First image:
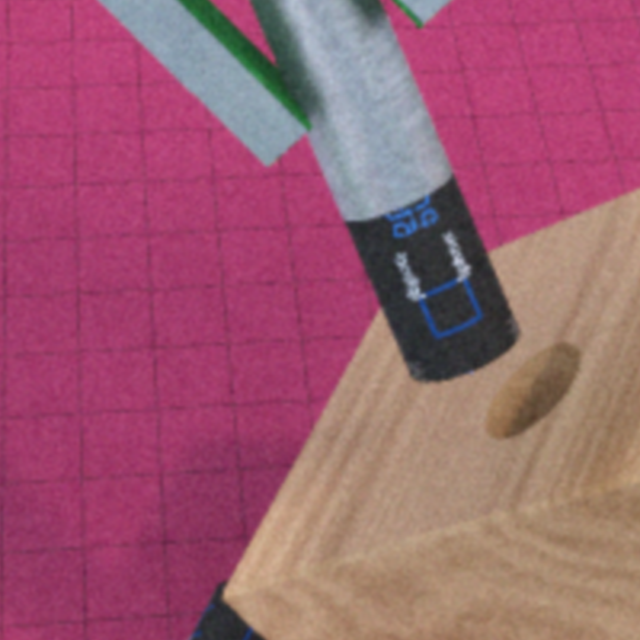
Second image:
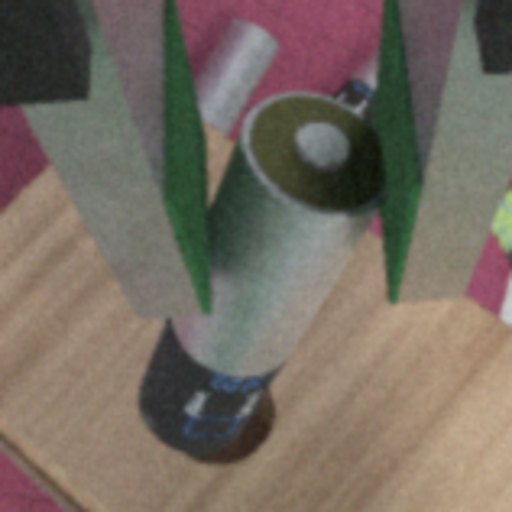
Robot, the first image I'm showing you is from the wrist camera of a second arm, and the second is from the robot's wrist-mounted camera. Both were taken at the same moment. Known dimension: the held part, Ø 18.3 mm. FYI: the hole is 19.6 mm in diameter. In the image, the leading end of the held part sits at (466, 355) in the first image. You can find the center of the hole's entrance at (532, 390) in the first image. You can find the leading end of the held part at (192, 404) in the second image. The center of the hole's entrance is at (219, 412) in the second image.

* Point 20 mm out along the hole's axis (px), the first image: (448, 304)
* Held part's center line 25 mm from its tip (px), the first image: (403, 209)
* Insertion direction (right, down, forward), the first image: [0.67, 0.71, 0.21]
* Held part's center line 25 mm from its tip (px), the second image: (230, 328)
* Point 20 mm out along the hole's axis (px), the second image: (206, 369)
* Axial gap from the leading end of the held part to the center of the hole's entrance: 13.2 mm
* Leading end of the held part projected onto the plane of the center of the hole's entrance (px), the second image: (202, 430)
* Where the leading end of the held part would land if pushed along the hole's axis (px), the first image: (521, 412)

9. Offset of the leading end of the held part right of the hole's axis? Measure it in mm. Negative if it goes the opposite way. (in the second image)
-3.9

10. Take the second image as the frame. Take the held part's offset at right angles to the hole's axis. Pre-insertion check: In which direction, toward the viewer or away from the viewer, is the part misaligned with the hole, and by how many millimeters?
Toward the viewer, 2.2 mm

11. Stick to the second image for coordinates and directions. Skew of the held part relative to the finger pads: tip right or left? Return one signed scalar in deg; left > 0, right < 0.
20

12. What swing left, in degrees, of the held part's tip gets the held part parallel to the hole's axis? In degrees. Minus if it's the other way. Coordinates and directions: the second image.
-21

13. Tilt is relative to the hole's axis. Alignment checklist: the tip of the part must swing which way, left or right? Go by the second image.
right
